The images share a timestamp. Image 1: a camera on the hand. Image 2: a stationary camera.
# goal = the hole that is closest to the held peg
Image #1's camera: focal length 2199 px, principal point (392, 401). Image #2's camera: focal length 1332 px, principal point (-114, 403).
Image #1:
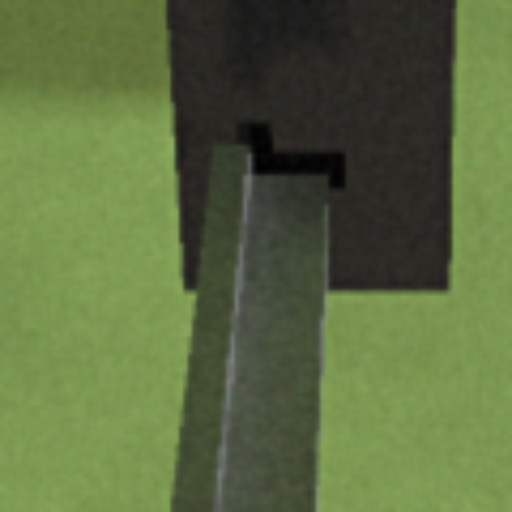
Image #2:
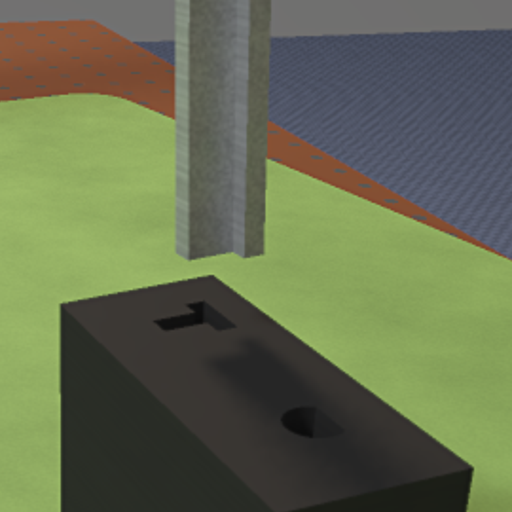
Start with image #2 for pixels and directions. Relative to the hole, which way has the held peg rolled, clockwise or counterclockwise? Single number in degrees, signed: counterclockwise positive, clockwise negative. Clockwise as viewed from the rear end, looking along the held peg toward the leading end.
0

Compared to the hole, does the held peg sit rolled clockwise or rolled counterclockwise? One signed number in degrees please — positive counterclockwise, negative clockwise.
0

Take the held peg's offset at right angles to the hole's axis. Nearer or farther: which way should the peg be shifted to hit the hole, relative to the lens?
Farther

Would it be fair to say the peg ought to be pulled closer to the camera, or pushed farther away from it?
pushed

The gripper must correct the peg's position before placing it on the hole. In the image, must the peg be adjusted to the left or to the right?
To the left

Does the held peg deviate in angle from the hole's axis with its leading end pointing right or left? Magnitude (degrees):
2° right

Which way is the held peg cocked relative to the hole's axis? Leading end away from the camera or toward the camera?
toward

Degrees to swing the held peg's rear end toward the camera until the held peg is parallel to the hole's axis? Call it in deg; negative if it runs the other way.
4

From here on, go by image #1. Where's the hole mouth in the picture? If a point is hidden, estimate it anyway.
(292, 170)

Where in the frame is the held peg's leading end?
(272, 194)

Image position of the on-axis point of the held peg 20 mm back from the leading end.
(264, 309)

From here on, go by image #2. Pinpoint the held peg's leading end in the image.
(214, 250)

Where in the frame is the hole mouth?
(189, 319)

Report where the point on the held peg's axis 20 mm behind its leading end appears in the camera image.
(215, 126)

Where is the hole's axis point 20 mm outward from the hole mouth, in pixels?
(194, 206)

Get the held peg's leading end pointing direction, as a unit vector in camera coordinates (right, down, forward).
[0.09, 0.90, 0.42]

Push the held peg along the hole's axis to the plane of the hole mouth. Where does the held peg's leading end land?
(209, 328)

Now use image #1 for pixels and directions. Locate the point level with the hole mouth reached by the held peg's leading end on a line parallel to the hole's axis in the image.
(278, 132)

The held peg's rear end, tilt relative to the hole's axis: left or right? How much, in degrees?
1° right
